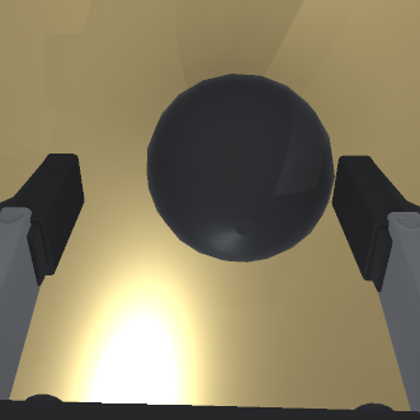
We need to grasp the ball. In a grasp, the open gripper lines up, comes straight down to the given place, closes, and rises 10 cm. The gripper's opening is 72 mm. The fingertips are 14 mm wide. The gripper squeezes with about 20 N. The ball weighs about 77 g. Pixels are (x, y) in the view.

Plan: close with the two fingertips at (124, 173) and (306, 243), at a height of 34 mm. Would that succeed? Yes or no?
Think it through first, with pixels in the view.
Way in: clear.
The fingers overlap it by 27 mm from their tips.
Width at the pads: 57 mm
Once gripped, the pads press on it about 20° from head-on.
Weight: about 77 g
Center of mass: (238, 164), 19 mm horizontally from the middle of where it's gripped
The pads can hold that.
Answer: Yes
